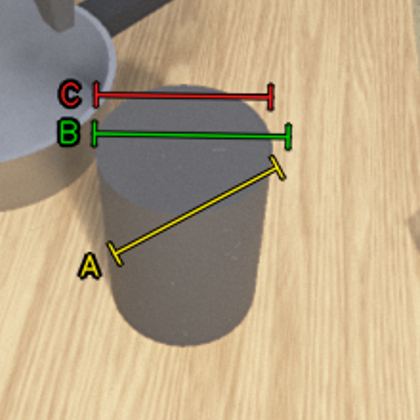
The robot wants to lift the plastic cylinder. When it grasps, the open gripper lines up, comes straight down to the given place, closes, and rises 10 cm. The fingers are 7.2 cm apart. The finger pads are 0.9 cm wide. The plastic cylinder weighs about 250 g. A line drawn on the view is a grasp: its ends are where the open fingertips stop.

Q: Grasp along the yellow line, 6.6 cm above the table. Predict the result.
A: It's held firmly, and lifts cleanly.
